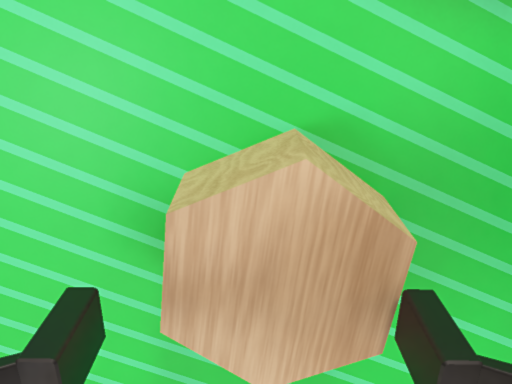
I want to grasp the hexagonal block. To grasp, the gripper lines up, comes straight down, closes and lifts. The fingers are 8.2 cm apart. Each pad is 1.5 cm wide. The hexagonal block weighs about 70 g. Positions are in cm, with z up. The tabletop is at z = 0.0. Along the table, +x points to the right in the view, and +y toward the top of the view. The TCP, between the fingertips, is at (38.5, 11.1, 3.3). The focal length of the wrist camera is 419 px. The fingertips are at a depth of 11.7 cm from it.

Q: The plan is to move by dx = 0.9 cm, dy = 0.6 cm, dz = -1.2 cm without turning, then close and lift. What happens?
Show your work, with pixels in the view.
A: Open fingertips: (142, 268) and (415, 270)
Their height above the table: 2.1 cm
Way in: clear.
The fingers overlap it by 1.0 cm from their tips.
Width at the pads: 6.7 cm
Once gripped, the pads press on it about 5° from head-on.
Weight: about 70 g
Center of mass: (279, 259), 0.1 cm horizontally from the middle of where it's gripped
The pads can hold that.
Answer: It's held firmly, and lifts cleanly.
